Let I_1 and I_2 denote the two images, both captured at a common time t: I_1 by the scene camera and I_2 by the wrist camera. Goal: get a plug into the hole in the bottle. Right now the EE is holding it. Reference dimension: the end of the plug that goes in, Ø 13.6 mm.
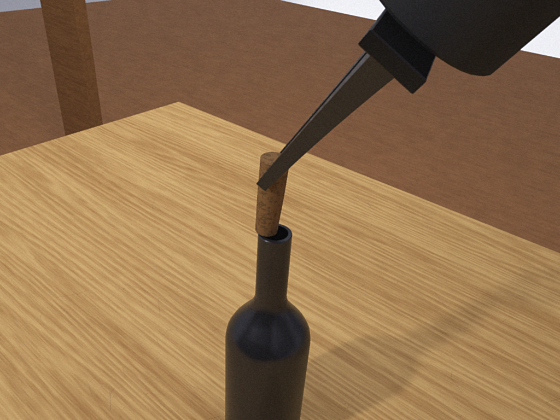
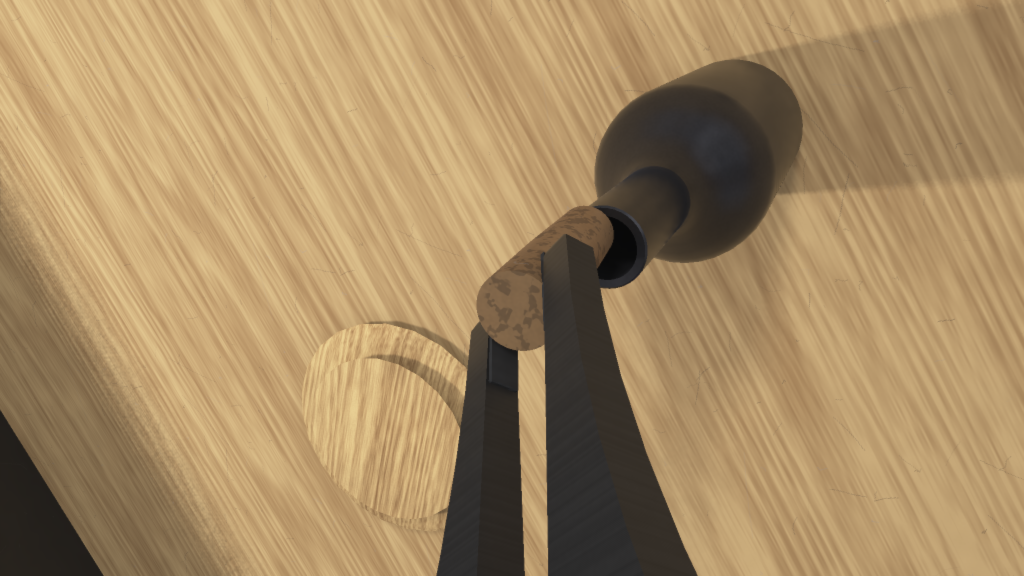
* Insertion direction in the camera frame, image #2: [0.40, -0.31, 0.86]
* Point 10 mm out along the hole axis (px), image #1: (276, 216)
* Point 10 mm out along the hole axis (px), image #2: (589, 262)
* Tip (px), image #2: (586, 232)

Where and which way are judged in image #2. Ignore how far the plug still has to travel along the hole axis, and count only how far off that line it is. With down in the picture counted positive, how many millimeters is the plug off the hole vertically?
-3.1 mm

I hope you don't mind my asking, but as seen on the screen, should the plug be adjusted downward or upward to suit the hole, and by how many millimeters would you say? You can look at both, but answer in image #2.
Downward, 3.1 mm
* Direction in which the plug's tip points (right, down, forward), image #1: [-0.12, 0.82, 0.55]

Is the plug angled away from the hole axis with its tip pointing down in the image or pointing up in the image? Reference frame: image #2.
Up

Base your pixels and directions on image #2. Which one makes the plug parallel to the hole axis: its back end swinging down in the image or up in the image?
Up
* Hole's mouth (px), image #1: (275, 232)
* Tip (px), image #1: (266, 229)
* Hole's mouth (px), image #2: (604, 248)
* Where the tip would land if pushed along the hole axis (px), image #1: (266, 230)
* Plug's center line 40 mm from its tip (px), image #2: (521, 305)
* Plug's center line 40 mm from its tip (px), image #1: (274, 163)
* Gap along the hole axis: 0.5 mm
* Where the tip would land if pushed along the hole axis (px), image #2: (587, 232)

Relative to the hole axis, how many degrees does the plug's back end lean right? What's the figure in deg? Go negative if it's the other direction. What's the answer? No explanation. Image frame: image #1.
+3

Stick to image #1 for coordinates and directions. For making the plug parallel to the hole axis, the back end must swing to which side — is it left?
Yes
